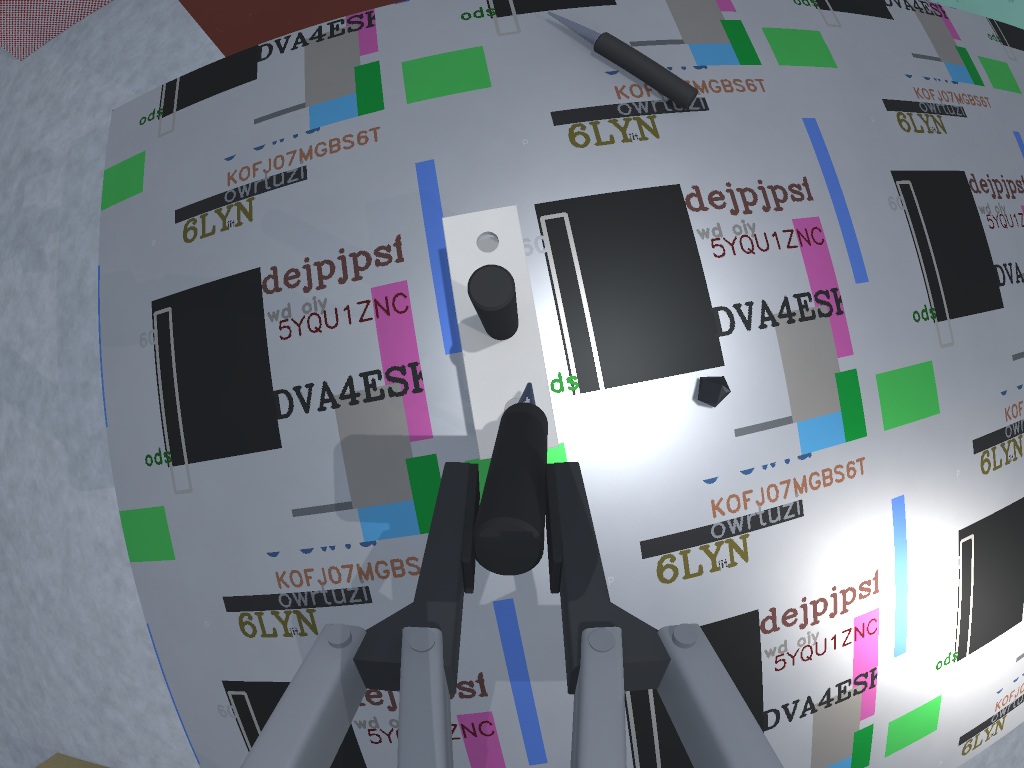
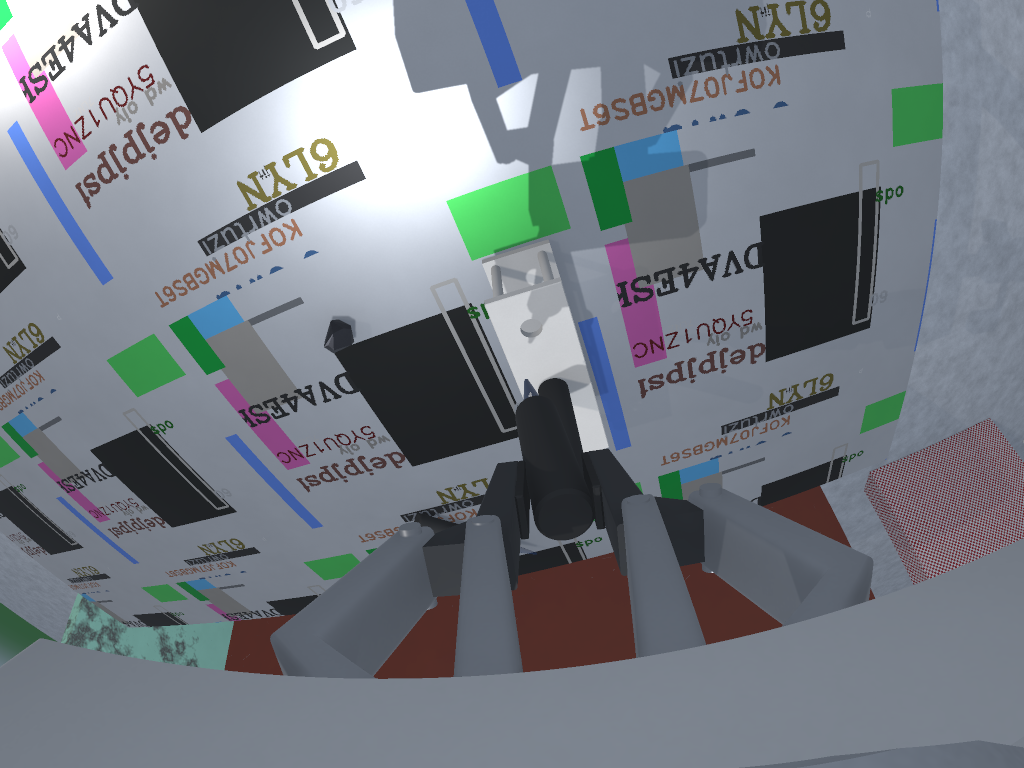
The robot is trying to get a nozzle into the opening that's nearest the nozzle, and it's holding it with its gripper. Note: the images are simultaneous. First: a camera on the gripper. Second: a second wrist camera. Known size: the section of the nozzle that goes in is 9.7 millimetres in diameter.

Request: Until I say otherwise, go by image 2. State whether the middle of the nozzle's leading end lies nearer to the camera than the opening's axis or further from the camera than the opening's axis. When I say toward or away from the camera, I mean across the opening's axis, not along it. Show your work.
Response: Tip at [526, 380], opening at [531, 328]
Gap along the axis ≈ 25.0 mm
Pushed straight in, it lands at [521, 347]
Its miss has a component of 16.9 px further from the camera
Scale that way ≈ 1.73 px/mm
Offset = 16.9 / 1.73 = 9.8 mm
So: Further
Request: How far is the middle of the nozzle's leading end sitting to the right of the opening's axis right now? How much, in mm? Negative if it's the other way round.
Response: -6.1
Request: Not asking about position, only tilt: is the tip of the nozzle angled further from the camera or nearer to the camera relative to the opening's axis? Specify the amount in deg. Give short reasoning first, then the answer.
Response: If it were straight, the nozzle would be seen about 40° from end-on
It's seen about 19° from end-on
Its back end leans 40 - 19 = 21° nearer to the camera, so its tip points further from the camera
So: 21 degrees further
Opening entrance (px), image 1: [515, 409]
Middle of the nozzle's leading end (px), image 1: [529, 384]
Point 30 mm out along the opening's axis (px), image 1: [514, 409]
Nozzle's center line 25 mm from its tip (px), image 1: [526, 406]
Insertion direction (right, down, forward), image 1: [0.03, 0.06, 1.00]
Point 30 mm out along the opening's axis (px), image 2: [538, 368]
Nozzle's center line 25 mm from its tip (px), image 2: [532, 400]
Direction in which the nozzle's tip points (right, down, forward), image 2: [-0.06, -0.31, 0.95]
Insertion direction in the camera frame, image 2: [-0.07, -0.65, 0.76]
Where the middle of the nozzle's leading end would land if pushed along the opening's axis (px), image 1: [529, 387]
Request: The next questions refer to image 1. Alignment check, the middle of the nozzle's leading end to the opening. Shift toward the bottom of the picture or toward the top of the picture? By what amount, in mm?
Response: 9.9 mm down
